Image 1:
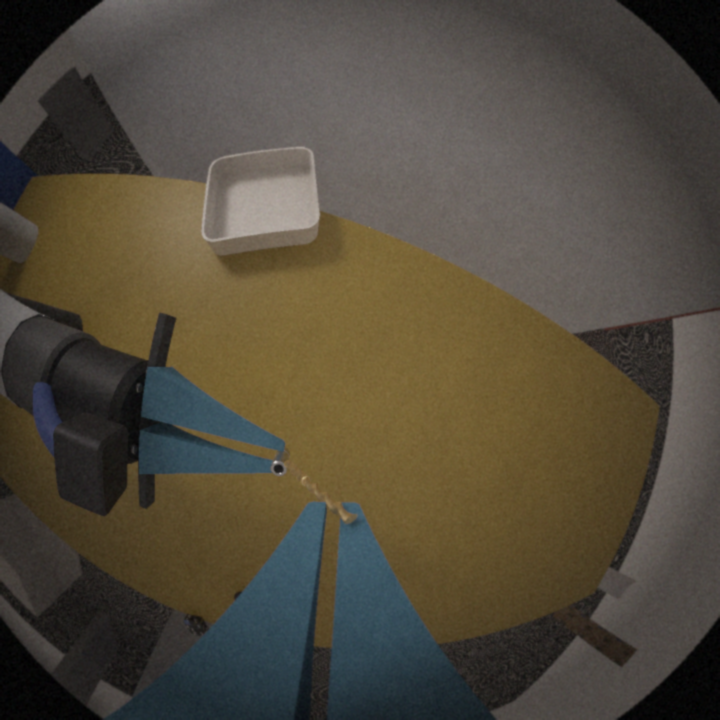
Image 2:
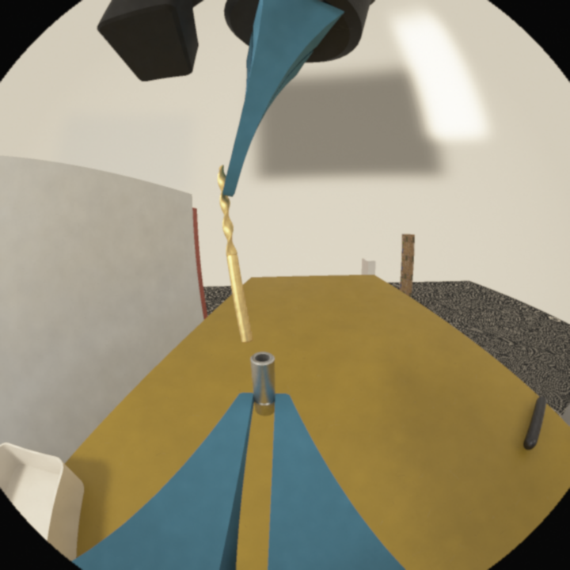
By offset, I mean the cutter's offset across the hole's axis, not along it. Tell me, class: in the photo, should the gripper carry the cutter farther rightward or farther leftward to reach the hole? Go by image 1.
It should carry it farther leftward.
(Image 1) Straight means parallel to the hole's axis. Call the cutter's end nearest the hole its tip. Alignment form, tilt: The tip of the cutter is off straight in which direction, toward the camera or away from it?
The tip is off straight by 12° away from the camera.
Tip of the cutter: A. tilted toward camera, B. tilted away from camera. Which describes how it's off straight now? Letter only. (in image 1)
B
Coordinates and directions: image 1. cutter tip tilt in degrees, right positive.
-15
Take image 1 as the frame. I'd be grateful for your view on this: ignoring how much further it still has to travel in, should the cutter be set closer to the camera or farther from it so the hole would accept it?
farther
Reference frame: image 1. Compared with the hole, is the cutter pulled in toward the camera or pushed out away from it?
Pulled in
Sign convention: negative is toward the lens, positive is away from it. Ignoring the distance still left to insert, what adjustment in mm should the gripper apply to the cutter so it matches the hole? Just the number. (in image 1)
5.3
